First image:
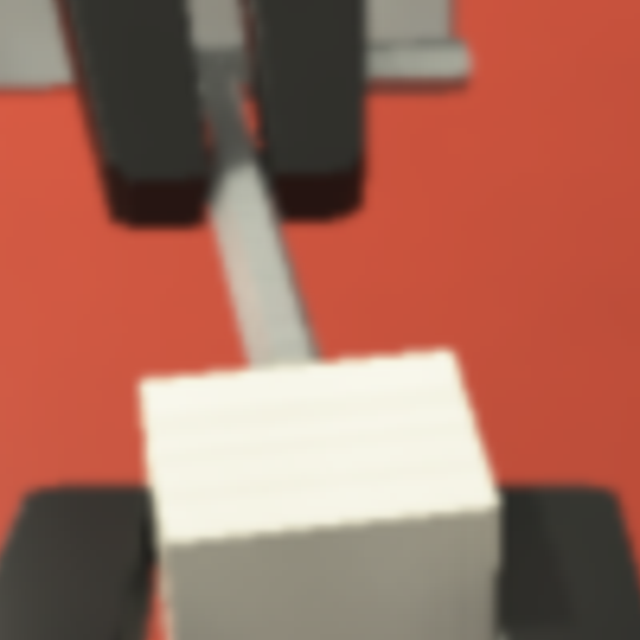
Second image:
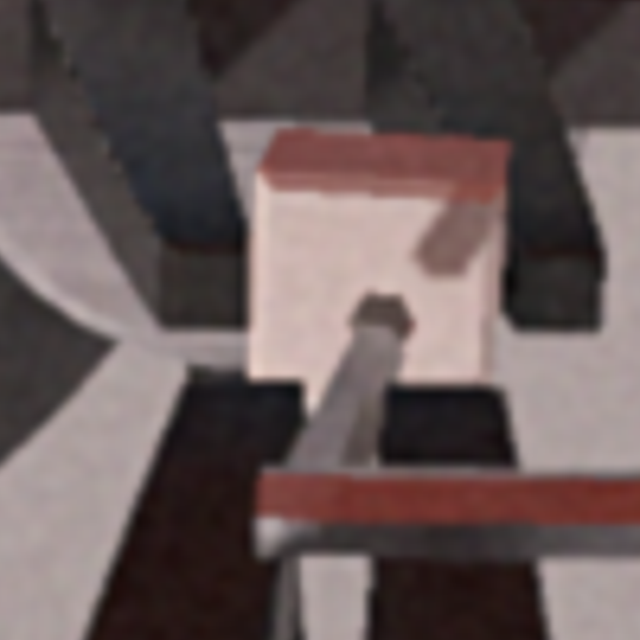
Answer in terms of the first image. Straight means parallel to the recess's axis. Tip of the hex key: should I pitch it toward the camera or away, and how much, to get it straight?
Away, 9.0°
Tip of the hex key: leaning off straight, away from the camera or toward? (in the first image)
Toward
